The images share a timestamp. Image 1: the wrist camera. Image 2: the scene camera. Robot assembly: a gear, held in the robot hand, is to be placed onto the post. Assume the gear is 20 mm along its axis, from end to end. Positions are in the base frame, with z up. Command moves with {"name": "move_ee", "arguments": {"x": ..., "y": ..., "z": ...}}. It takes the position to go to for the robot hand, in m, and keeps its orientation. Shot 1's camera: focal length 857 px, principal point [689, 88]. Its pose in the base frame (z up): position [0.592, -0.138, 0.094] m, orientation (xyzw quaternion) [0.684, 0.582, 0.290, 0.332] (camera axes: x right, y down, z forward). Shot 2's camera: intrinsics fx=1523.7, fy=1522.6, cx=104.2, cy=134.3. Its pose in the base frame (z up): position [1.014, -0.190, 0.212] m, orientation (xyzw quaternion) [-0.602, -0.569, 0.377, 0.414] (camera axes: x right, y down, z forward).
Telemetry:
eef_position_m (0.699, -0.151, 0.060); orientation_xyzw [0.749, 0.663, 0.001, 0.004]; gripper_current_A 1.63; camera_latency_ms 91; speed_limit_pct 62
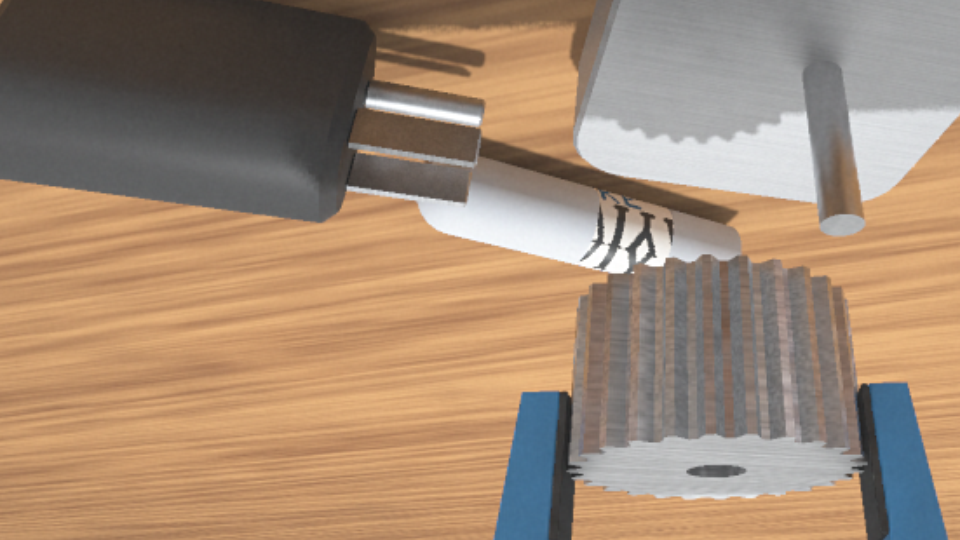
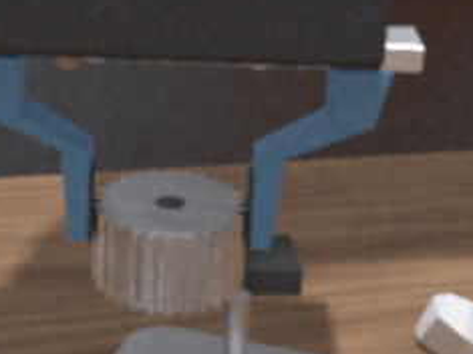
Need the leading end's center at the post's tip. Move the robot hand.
{"name": "move_ee", "arguments": {"x": 0.693, "y": -0.133, "z": 0.052}}
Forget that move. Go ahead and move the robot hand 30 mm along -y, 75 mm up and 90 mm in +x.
{"name": "move_ee", "arguments": {"x": 0.789, "y": -0.181, "z": 0.135}}
